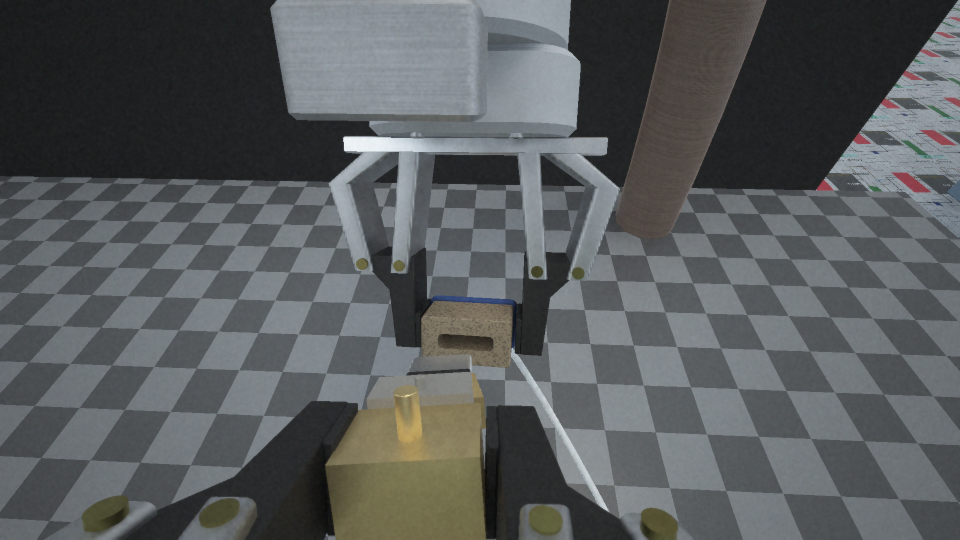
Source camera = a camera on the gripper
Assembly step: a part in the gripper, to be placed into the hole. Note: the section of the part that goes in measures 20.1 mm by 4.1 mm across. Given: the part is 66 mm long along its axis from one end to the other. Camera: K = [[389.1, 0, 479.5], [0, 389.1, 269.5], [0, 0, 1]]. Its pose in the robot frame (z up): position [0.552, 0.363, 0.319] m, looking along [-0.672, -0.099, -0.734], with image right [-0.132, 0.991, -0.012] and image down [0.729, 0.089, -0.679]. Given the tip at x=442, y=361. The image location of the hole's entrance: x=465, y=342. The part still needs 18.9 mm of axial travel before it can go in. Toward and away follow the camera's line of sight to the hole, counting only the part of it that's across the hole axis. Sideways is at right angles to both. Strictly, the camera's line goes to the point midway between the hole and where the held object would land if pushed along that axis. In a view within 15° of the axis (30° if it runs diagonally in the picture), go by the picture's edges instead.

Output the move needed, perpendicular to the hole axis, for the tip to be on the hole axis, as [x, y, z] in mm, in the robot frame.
[0.5, 5.2, -0.7]

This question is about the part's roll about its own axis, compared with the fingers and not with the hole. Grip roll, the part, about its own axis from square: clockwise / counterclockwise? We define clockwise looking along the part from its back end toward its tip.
Counterclockwise

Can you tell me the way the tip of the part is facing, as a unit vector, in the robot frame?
[-0.78, -0.11, -0.61]

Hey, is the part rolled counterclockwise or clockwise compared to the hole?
Counterclockwise

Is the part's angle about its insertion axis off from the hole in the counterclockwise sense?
Yes.

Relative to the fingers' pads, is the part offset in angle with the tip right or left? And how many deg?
0 degrees

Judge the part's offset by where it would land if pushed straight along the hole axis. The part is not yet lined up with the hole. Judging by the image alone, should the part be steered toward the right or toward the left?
Toward the right

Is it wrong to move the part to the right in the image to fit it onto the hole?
No

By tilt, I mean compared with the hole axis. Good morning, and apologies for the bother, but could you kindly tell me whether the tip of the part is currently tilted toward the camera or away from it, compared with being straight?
Away

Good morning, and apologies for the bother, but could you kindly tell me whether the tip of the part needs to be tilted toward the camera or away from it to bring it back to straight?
Toward

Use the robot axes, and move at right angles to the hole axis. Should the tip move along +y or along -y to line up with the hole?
+y

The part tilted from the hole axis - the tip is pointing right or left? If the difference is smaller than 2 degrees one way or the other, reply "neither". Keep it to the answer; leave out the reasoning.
Left

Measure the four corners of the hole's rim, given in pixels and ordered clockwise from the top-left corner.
x=437, y=333, x=493, y=337, x=493, y=351, x=438, y=347

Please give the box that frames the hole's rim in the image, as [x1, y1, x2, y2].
[437, 333, 493, 351]

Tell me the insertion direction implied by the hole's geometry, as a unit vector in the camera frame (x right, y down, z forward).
[0.12, -0.23, 0.97]

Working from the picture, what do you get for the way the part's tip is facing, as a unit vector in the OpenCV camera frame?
[0.00, -0.17, 0.99]

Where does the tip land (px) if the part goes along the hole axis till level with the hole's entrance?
x=452, y=339

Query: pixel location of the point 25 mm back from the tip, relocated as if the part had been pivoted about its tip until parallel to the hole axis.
x=424, y=401
